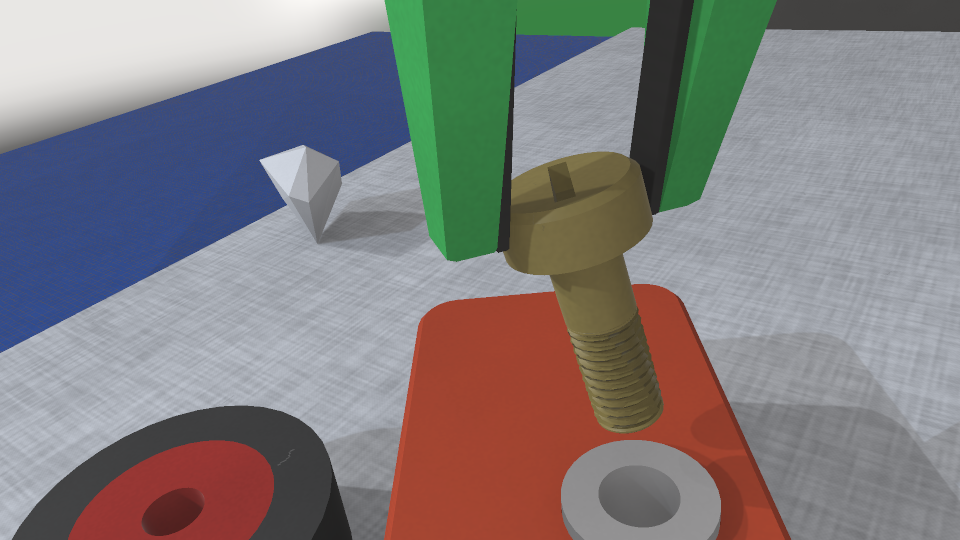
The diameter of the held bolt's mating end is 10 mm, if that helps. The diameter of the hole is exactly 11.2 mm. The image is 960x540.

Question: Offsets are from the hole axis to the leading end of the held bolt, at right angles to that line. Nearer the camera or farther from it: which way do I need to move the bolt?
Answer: Nearer the camera.

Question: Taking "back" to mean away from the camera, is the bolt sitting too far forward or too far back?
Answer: too far back

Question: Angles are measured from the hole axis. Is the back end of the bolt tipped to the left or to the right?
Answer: left

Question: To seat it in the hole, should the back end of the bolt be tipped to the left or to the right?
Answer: right

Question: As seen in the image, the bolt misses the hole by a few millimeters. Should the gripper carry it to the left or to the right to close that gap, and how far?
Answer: To the right, 1.2 mm
